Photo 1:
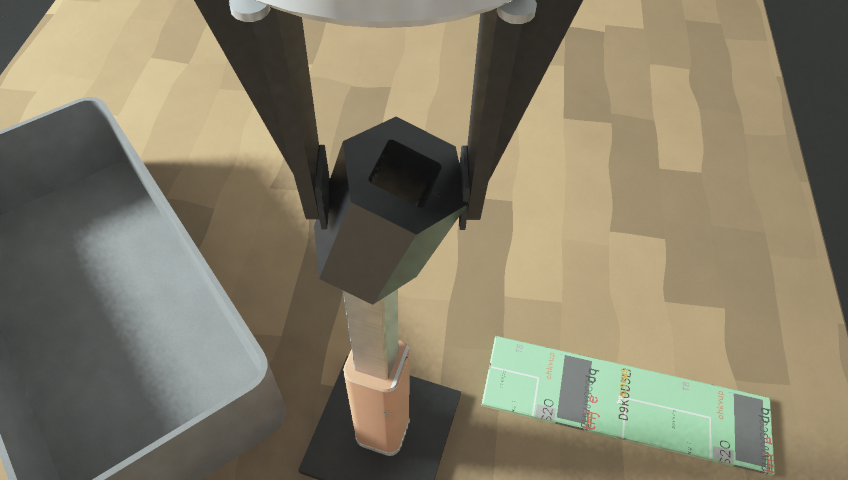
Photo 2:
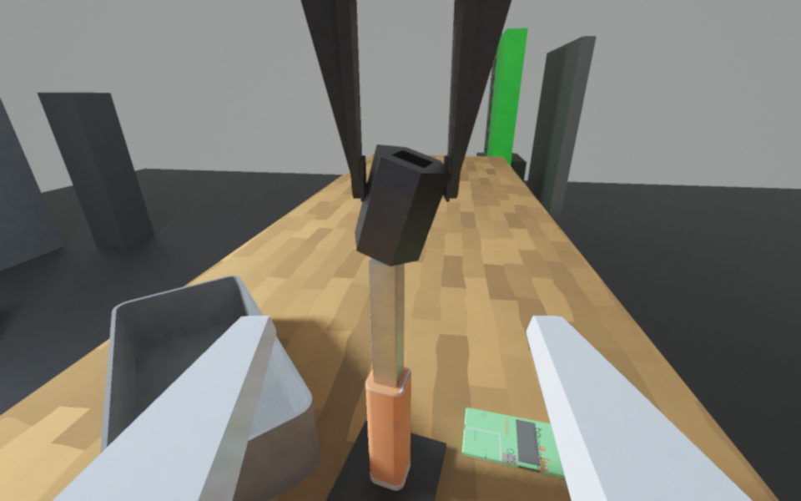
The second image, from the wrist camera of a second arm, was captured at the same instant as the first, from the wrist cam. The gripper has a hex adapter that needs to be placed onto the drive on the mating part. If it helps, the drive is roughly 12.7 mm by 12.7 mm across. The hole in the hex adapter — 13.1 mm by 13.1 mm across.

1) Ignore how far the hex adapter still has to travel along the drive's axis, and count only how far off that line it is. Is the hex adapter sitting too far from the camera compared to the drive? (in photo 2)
No
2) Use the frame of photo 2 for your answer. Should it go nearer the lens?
No
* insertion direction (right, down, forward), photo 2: [0.00, 0.91, 0.41]
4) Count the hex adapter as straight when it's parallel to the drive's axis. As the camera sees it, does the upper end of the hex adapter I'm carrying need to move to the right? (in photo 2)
No
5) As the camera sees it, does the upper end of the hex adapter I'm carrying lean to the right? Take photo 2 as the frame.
Yes
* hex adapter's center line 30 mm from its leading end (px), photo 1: (395,192)
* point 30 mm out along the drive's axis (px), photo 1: (362,185)
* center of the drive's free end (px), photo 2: (387,258)
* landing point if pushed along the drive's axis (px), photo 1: (366,266)
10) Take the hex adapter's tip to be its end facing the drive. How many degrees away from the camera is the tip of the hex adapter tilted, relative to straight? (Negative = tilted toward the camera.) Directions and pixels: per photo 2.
7°
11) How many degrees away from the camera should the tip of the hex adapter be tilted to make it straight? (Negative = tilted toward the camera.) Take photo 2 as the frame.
-7°
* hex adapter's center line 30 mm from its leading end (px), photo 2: (406,179)
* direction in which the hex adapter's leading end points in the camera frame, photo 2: [-0.28, 0.83, 0.48]
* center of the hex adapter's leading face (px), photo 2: (385,246)
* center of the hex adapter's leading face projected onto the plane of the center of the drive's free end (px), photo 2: (386,261)
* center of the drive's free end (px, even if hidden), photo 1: (368,255)
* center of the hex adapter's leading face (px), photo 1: (365,252)
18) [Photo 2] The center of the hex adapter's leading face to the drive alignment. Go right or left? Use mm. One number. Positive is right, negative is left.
0.4
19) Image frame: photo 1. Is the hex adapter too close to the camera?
Yes.
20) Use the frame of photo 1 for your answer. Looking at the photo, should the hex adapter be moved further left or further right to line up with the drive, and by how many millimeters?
Further right, 0.7 mm
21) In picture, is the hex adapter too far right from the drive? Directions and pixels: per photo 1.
No
